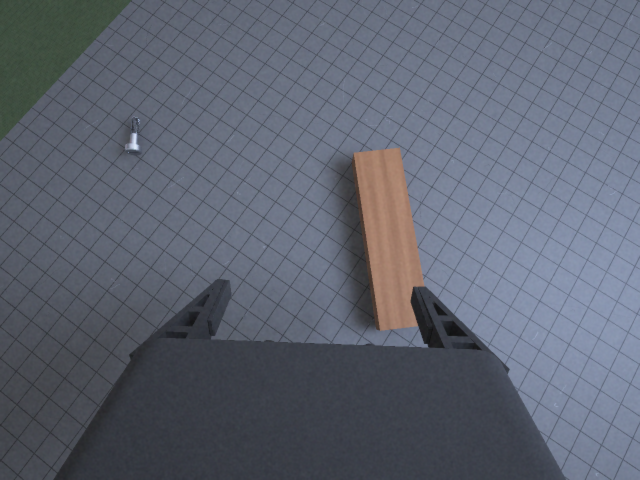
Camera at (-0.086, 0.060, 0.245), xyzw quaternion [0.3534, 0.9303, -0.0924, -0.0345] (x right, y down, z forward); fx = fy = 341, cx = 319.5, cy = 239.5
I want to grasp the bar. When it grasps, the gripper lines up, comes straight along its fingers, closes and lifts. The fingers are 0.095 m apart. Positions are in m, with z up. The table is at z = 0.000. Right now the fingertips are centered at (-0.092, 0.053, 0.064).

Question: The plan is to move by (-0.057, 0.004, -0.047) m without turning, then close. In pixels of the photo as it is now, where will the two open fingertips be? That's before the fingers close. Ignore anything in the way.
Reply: (317, 240) and (457, 245)

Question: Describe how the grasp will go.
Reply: It's held firmly, and lifts cleanly.

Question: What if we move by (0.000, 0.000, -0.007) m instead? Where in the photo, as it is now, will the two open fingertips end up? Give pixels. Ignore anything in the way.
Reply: (234, 288) and (408, 294)

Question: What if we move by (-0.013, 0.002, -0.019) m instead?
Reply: (258, 276) and (420, 282)

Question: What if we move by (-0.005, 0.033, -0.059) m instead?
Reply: (288, 323) and (427, 328)

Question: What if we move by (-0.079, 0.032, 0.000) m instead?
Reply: (380, 234) and (556, 240)

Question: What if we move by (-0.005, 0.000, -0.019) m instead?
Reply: (245, 284) and (408, 289)

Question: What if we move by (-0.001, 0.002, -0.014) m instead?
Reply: (241, 290) and (409, 296)

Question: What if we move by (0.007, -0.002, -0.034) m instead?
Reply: (233, 296) and (386, 302)

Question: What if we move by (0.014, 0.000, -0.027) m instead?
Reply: (224, 305) and (383, 311)
